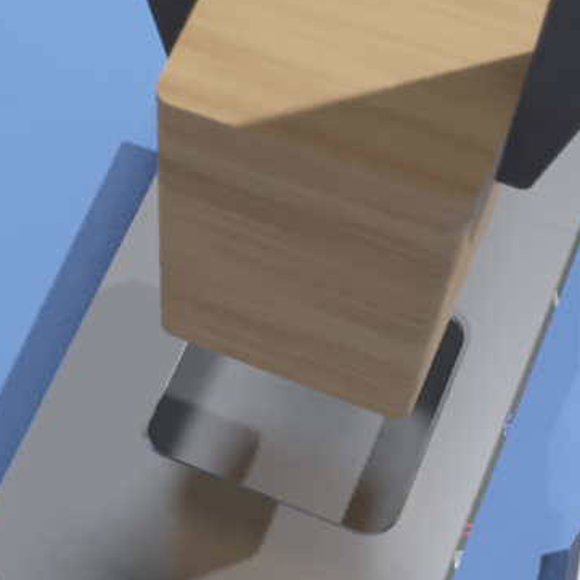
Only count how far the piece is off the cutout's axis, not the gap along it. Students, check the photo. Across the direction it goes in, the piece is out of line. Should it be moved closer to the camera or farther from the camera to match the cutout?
Closer
